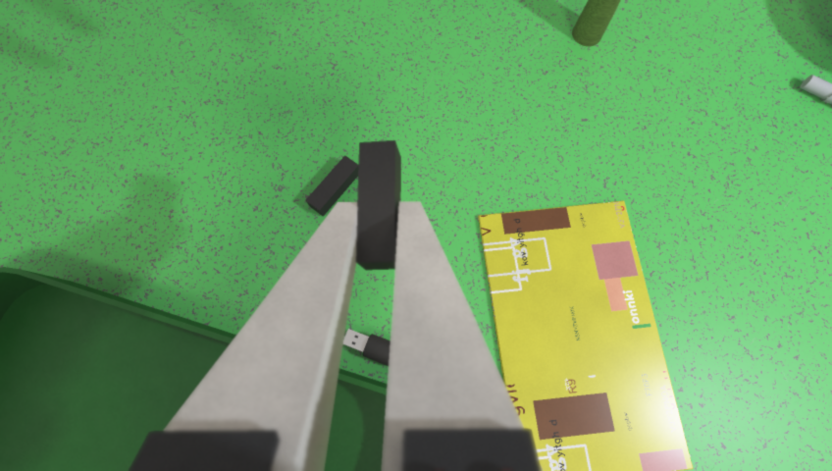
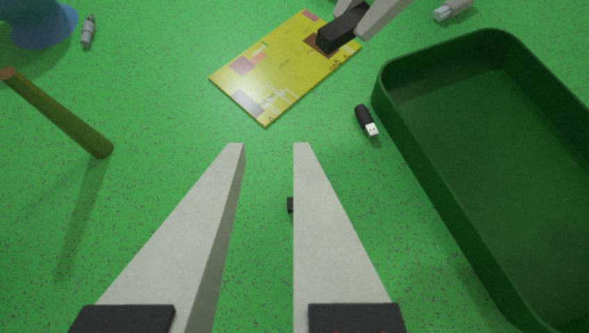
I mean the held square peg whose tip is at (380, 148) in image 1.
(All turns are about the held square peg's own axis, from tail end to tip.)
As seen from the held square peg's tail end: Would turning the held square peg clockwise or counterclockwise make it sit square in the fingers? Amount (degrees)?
7 degrees clockwise
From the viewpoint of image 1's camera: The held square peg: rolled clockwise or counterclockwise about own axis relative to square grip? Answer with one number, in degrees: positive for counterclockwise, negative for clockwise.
7
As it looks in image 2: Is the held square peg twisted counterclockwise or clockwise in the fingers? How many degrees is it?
7 degrees clockwise
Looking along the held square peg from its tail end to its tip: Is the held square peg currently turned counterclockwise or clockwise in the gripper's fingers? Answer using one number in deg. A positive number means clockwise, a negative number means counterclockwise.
-7
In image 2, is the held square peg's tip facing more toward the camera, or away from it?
Toward
